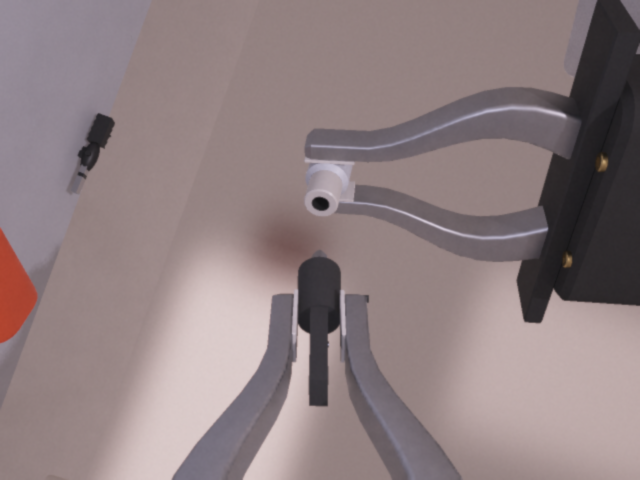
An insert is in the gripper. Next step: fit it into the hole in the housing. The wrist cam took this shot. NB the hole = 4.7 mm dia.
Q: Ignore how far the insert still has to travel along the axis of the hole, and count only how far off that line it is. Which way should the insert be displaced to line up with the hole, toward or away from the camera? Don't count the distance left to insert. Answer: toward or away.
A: toward
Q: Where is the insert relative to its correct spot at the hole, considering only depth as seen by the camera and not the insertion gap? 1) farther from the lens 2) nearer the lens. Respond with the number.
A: 1
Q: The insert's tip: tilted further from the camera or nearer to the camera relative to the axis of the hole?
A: Further
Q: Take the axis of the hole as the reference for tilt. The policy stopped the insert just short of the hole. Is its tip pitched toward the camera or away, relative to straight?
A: Its tip is pitched away from the camera.
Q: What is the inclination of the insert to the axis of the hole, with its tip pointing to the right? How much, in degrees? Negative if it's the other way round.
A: -8
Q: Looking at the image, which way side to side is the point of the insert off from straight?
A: Left
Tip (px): (319, 252)
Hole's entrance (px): (320, 203)
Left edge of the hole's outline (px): (312, 201)
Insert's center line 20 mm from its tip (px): (319, 305)
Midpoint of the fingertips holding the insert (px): (319, 303)
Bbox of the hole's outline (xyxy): [312, 197, 328, 210]
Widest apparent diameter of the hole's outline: 17 px
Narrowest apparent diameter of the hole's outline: 13 px
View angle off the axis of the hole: 40 degrees
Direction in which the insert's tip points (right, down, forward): [0.00, -0.61, 0.80]
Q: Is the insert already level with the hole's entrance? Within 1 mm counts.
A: No
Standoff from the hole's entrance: 16.2 mm
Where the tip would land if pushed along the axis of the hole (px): (329, 213)
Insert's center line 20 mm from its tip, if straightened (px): (305, 309)
